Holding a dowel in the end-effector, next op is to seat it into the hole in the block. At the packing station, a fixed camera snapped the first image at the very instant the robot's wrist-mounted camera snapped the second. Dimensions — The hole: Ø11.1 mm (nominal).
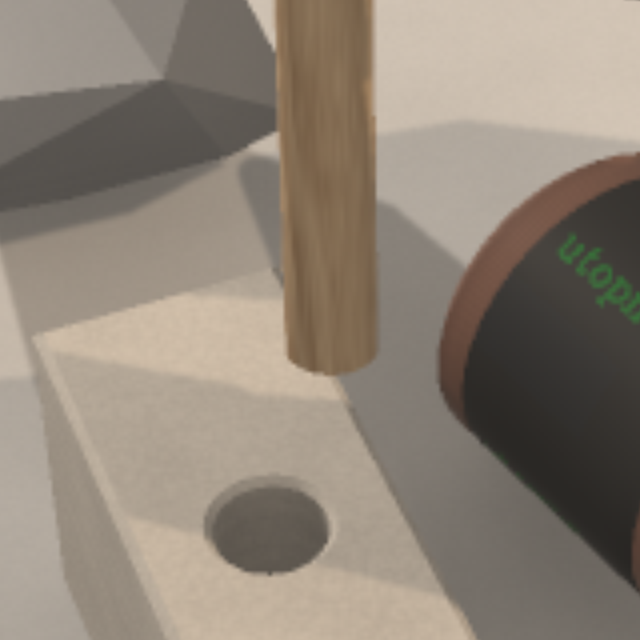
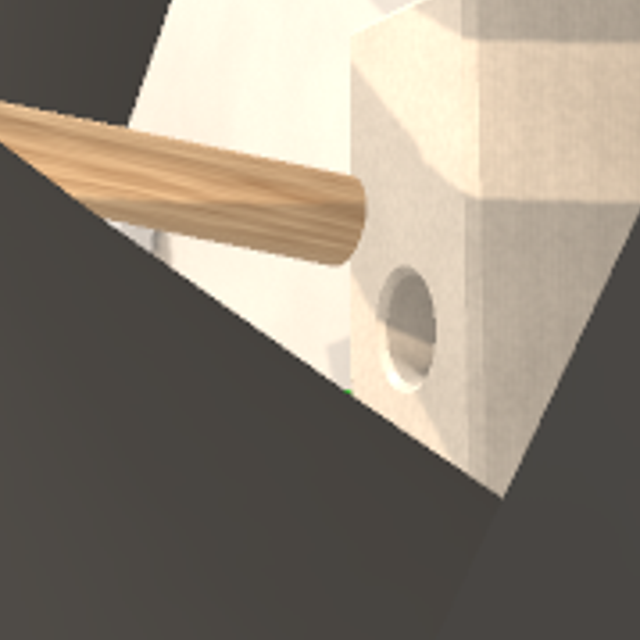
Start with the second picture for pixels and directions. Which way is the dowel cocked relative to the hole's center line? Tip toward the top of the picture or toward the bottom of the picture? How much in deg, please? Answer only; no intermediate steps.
down, 8°
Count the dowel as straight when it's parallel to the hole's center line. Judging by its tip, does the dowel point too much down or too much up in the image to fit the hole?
down
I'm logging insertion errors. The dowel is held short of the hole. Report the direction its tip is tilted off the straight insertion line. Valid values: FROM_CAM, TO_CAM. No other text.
FROM_CAM
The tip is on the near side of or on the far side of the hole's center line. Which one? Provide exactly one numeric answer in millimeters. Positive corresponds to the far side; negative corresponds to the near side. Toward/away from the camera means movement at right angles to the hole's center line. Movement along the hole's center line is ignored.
-9.6
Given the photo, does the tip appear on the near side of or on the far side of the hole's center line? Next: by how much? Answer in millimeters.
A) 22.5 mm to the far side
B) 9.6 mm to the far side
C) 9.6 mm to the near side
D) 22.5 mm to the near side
C
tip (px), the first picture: (331, 347)
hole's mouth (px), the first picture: (270, 524)
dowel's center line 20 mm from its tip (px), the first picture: (327, 169)
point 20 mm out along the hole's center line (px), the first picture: (259, 373)
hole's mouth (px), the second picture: (404, 329)
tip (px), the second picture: (341, 220)
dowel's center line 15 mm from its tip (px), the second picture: (187, 188)
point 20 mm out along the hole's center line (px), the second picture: (204, 317)
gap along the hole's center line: 10.6 mm
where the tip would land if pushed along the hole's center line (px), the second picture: (454, 227)
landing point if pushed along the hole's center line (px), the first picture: (335, 425)
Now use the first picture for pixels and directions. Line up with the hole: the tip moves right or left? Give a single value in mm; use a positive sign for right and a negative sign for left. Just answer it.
-6.7
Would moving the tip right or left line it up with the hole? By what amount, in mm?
left, 6.7 mm
